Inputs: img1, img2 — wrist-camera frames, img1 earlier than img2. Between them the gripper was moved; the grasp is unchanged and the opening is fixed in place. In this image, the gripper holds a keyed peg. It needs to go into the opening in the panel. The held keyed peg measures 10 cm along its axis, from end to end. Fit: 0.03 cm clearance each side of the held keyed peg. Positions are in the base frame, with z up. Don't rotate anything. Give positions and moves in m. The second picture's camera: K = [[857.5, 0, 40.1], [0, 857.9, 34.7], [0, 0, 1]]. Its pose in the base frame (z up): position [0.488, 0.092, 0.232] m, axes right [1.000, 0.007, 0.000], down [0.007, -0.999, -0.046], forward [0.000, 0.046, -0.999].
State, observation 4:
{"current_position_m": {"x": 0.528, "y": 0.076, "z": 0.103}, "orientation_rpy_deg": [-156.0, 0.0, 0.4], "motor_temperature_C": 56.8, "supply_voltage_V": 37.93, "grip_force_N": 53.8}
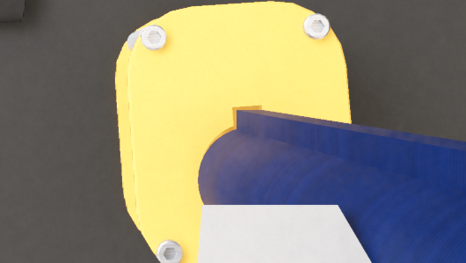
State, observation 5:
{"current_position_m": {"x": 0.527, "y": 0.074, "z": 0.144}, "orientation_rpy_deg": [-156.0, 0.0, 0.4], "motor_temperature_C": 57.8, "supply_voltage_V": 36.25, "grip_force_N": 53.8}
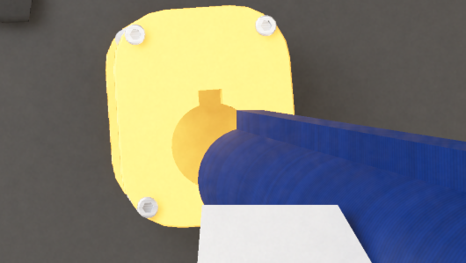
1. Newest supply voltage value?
36.25 V
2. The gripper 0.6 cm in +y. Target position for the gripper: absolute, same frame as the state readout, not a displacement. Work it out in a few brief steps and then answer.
Now at {"x": 0.527, "y": 0.074, "z": 0.144}
Move by {"x": 0.000, "y": 0.006, "z": 0.000}
x: 0.527 + 0.000 = 0.527
y: 0.074 + 0.006 = 0.080
z: 0.144 + 0.000 = 0.144
Answer: {"x": 0.527, "y": 0.080, "z": 0.144}
